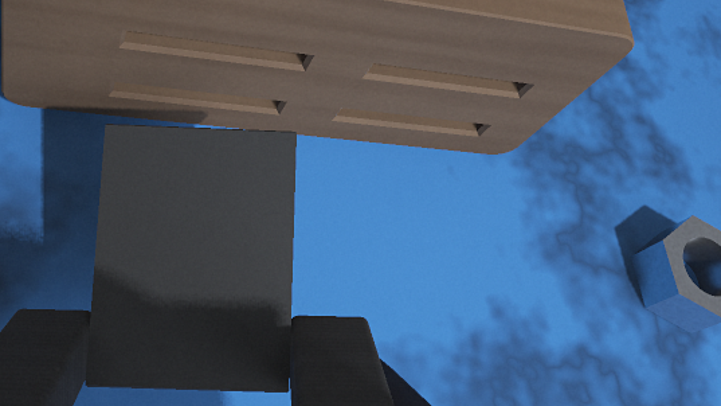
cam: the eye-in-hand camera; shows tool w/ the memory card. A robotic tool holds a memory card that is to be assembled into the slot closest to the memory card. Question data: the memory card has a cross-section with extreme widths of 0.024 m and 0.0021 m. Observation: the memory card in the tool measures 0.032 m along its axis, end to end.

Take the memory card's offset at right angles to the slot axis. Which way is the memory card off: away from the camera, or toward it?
toward
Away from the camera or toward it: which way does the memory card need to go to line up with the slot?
away
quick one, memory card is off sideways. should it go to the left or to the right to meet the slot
to the right
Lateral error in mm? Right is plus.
-2 mm
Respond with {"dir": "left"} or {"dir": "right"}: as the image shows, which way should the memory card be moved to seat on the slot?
{"dir": "right"}
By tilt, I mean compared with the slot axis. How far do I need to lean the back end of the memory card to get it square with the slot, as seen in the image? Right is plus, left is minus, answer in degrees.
3°
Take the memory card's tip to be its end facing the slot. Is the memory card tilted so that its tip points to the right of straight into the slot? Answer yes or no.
yes
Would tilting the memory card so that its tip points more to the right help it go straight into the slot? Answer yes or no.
no
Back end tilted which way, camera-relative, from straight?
Away from the camera.
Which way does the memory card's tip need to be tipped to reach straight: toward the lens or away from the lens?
Away from the lens, by 14°.
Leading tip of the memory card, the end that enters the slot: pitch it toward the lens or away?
Away
